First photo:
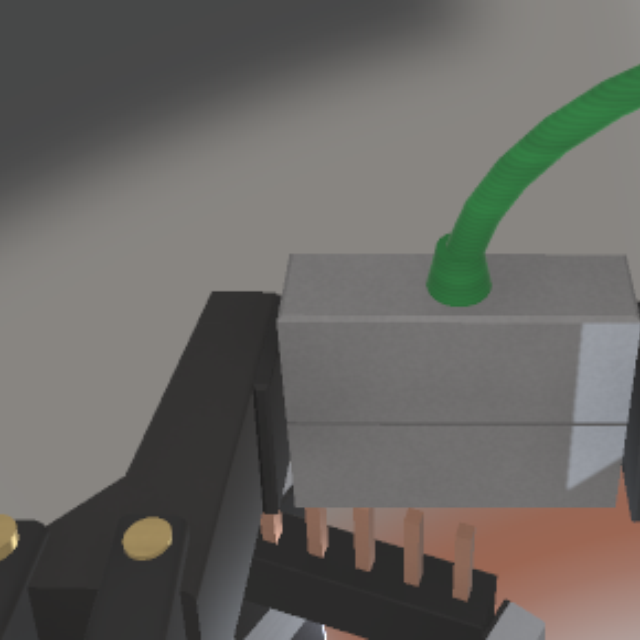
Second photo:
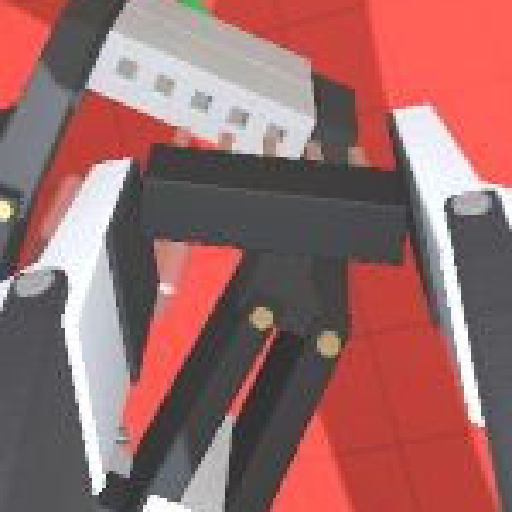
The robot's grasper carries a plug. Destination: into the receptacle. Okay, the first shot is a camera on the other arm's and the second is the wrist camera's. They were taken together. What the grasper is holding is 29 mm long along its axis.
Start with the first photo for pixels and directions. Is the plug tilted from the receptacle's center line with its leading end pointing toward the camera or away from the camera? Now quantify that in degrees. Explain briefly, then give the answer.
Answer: Leading end at (363, 501)
20 mm back along its center line: (365, 579)
If it were straight, that would be at (367, 582)
The difference has a component of 3.1 px away from the camera
At about 5.86 px/mm, that's 3.1 / 5.86 = 0.5 mm
Its back end leans asin(0.5 / 20) = 1° that way, so its leading end points toward the camera
Final answer: 1 deg toward

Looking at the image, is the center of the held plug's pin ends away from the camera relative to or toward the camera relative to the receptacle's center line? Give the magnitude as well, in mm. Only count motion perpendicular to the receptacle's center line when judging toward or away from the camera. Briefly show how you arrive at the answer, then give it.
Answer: The first photo: leading end at (363, 501), receptacle at (455, 469)
The second photo: leading end at (269, 143), receptacle at (201, 103)
Let g be the gap along the axis, d the offset away from the first photo's camera, and s the offset to the right in the first photo
s ≈ -13.5 mm
In the first photo it looks 4.9 mm out along the axis: 0.61 g - 0.79 d - 0.05 s = 4.9
In the second photo it looks 4.3 mm out along the axis: 0.37 g - 0.9 d - 0.23 s = 4.3
Solving: g = 11.1 mm, d = 3.3 mm
Final answer: 3.3 mm away

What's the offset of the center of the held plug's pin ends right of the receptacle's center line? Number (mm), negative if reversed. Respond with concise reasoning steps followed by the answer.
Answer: Leading end at (363, 501), receptacle at (455, 469)
Gap along the axis ≈ 10.7 mm
Pushed straight in, it lands at (361, 454)
Its miss has a component of 93.8 px left
Scale that way ≈ 6.93 px/mm
Offset = 93.8 / 6.93 = 13.5 mm
Final answer: -13.5

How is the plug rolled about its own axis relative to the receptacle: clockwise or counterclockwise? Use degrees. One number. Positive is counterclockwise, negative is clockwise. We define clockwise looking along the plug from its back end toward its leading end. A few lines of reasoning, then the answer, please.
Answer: Across its leading end, its midline runs from (258, 471) to (473, 533)
Matched to the receptacle, that would run from (248, 500) to (477, 503)
So it's rolled about 17° counterclockwise
Final answer: 17

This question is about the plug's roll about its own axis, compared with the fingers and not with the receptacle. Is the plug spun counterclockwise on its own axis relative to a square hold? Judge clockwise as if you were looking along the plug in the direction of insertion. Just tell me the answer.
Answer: No

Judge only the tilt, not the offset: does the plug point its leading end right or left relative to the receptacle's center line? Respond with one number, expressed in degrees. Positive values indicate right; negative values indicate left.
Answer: 1
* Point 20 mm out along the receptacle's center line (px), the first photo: (453, 555)
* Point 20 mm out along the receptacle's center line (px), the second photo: (191, 148)
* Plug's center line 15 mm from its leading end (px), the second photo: (270, 180)
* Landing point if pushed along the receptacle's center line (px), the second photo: (269, 119)

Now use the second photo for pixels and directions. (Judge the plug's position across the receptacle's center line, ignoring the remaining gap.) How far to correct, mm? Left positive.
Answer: 13.8 mm

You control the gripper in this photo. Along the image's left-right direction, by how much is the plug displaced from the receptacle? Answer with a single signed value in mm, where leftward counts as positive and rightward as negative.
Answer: -13.8 mm
